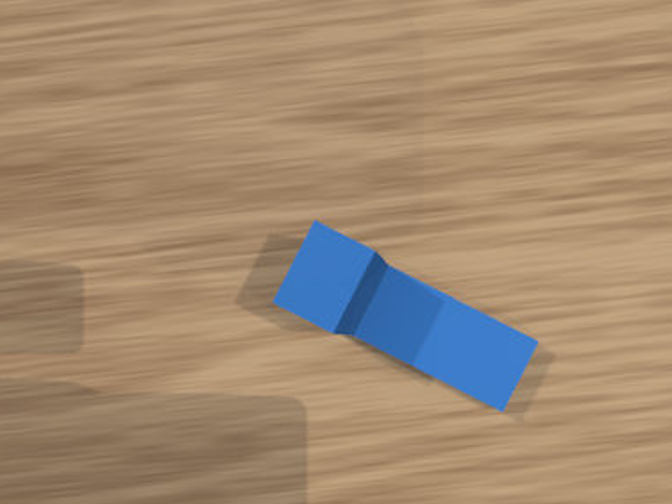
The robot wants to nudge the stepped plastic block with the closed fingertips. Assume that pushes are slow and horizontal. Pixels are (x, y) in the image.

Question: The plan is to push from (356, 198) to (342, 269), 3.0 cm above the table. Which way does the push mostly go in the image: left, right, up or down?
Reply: down

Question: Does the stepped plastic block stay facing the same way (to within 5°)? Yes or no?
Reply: No
